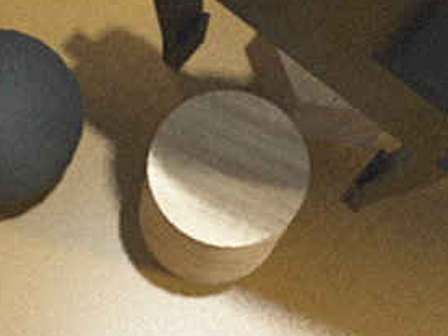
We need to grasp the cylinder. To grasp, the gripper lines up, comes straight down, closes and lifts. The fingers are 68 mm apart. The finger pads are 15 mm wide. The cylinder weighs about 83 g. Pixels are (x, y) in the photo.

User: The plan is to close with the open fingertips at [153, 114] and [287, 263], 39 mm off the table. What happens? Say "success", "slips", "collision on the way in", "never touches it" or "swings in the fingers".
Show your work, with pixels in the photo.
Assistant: Way in: clear.
The fingers overlap it by 29 mm from their tips.
Width at the pads: 50 mm
Once gripped, the pads press on it head-on.
Weight: about 83 g
Center of mass: [218, 192], 0 mm horizontally from the middle of where it's gripped
The pads can hold that.
Answer: success
